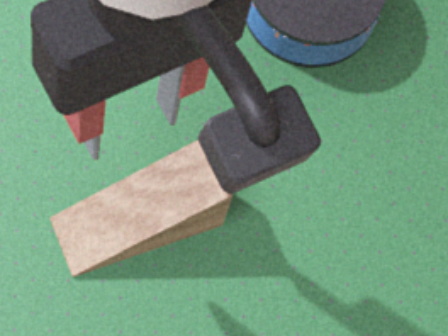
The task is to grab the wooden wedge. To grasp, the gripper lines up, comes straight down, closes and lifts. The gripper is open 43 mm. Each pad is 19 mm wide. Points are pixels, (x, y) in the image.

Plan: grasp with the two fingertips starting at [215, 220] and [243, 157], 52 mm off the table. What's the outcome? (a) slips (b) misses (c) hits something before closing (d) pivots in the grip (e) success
b
